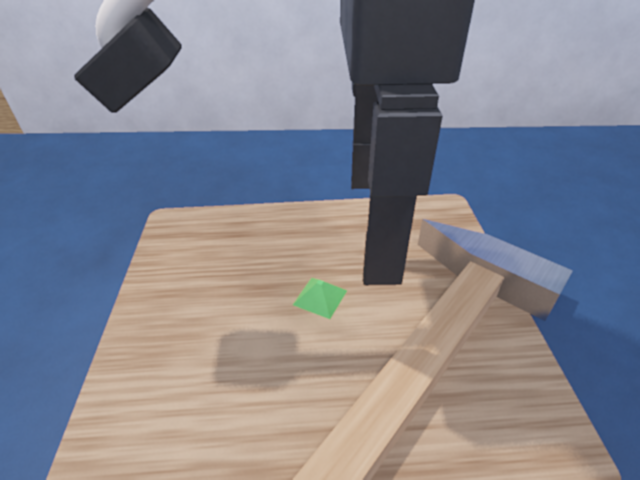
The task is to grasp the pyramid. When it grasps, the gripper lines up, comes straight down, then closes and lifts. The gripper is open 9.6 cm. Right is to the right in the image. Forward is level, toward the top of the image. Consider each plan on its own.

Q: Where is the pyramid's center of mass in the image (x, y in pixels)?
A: (320, 293)

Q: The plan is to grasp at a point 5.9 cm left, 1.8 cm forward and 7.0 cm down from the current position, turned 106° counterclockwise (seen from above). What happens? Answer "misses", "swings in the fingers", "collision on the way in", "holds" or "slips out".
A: slips out

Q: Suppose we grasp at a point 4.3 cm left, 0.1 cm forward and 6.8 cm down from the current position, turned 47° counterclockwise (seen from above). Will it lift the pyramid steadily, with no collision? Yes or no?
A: No
